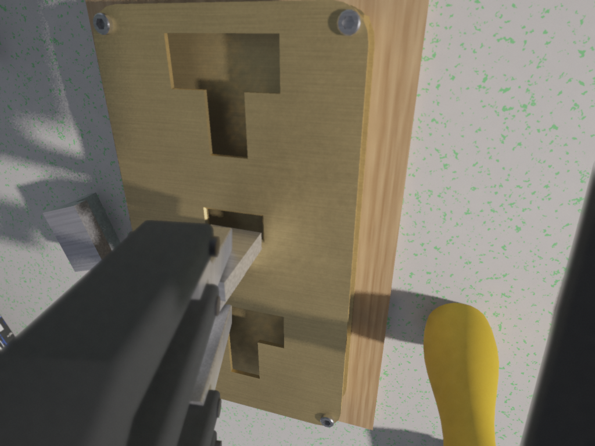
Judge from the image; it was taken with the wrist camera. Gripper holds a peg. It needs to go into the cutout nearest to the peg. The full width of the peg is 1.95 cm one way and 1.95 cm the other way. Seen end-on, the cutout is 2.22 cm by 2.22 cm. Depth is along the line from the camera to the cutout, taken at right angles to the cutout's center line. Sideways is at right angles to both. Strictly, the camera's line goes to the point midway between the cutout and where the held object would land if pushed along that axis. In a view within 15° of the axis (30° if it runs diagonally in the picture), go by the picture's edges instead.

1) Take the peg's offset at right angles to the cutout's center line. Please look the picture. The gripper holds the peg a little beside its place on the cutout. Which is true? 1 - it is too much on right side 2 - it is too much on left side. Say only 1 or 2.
1
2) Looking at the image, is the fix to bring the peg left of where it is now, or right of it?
The fix is to bring it left.
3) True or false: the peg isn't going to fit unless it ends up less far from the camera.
True
